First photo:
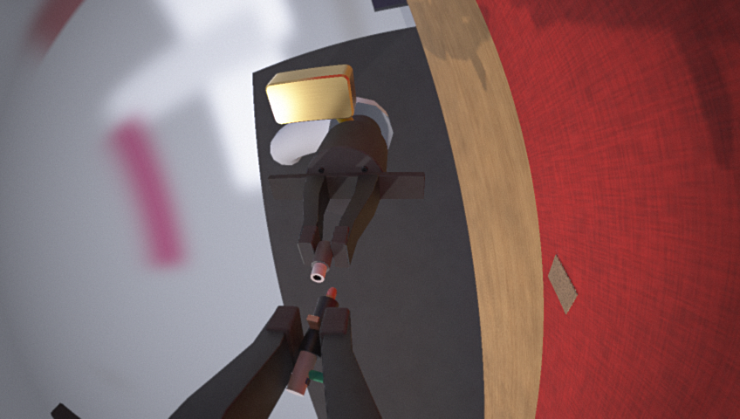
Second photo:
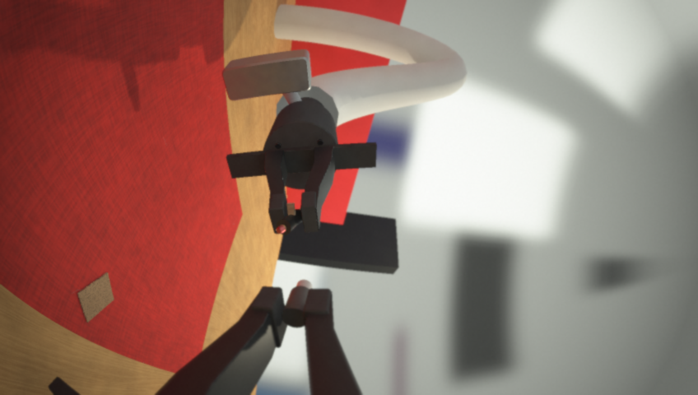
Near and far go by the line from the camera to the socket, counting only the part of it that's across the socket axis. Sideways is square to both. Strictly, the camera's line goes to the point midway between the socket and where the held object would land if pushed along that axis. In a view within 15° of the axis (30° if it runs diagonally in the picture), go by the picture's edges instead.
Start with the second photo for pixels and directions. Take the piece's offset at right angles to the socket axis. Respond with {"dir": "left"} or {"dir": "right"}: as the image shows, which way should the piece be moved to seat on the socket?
{"dir": "right"}
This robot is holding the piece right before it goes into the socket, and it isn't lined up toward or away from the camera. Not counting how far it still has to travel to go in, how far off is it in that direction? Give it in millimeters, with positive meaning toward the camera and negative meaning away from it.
+9 mm
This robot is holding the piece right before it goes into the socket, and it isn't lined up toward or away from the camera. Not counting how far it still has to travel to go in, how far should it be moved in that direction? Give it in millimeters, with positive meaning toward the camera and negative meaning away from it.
-9 mm
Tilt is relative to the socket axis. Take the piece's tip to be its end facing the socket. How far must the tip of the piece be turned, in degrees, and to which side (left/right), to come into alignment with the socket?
7 degrees, right
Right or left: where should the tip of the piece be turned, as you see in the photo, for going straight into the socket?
right
